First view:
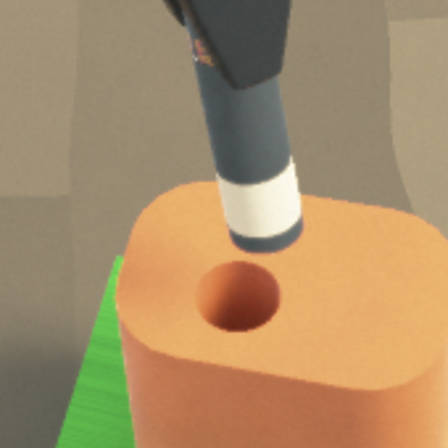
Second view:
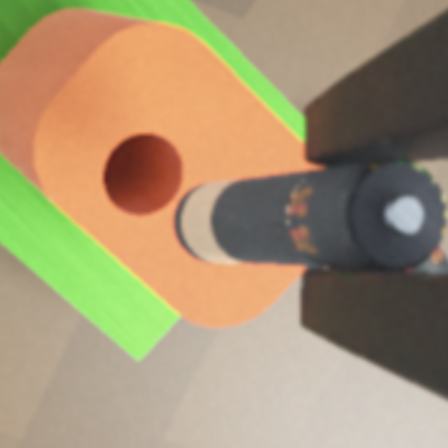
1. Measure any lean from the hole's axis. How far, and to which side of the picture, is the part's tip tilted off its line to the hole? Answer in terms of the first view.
6° to the right
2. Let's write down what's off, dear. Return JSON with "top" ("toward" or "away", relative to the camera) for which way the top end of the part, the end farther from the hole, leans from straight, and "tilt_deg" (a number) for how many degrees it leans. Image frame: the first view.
{"top": "away", "tilt_deg": 14}
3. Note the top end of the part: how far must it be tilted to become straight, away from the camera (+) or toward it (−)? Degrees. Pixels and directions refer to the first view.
-14°
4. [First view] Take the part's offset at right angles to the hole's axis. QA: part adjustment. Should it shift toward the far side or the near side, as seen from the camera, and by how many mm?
Far side, 1.2 mm
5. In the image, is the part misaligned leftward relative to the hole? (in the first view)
No
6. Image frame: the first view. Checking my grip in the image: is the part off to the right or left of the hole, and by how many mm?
Right, 4.7 mm
